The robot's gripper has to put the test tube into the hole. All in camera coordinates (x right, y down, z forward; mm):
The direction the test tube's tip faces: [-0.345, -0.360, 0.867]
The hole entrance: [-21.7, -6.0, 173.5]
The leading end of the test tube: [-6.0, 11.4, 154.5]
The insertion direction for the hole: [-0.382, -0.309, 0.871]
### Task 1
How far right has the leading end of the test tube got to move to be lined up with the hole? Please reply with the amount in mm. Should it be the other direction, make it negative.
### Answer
-5.4

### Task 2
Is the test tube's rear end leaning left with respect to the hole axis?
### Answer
yes

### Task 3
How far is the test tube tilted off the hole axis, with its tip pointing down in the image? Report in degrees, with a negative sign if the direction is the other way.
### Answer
-3

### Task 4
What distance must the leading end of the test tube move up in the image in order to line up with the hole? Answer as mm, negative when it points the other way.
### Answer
10.0
